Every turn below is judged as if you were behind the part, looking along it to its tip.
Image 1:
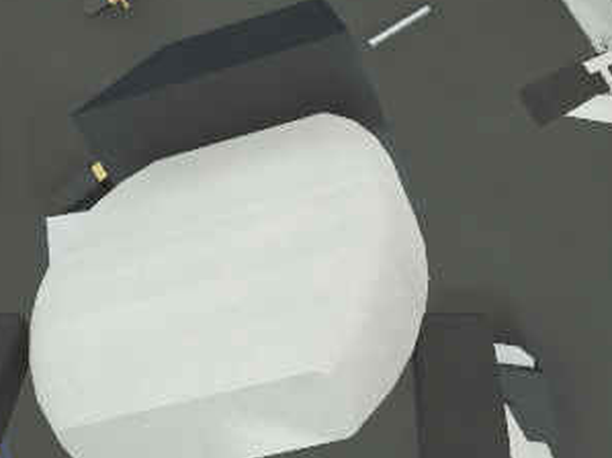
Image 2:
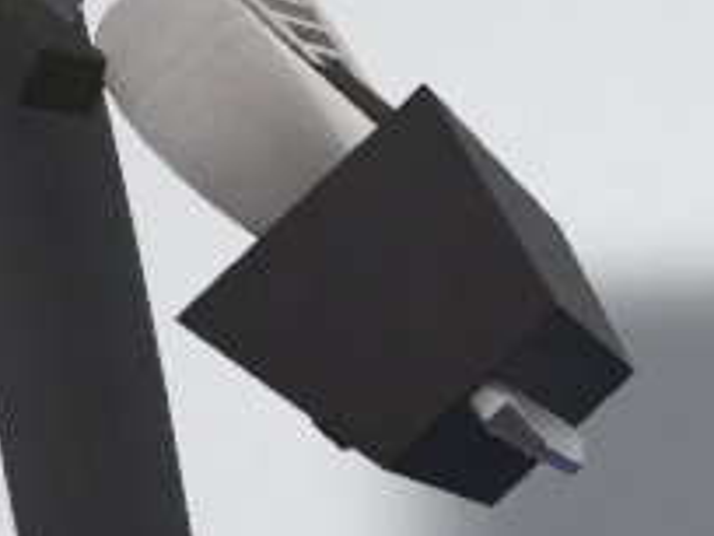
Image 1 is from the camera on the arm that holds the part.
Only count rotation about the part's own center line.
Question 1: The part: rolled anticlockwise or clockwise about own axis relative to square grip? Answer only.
Anticlockwise
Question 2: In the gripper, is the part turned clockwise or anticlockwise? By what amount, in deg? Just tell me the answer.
Anticlockwise, 19 degrees
